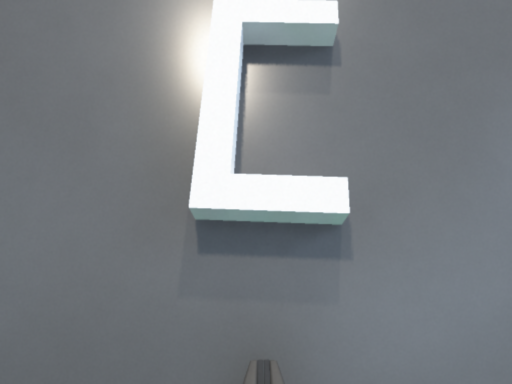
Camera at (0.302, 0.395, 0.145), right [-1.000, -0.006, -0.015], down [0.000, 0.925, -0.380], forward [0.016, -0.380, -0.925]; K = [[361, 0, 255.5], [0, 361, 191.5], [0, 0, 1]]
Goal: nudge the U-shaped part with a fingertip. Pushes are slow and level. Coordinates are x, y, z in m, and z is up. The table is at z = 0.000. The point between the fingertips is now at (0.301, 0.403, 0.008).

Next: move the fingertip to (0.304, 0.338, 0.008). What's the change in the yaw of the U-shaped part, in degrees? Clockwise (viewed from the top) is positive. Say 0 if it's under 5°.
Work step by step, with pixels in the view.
The push goes from (263, 366) to (257, 190).
In the view, it goes mostly up.
The center of mass is at (251, 100).
The push's line passes through the center of mass.
Pushing up, through the center of mass, slides it with almost no turn.
Answer: 0
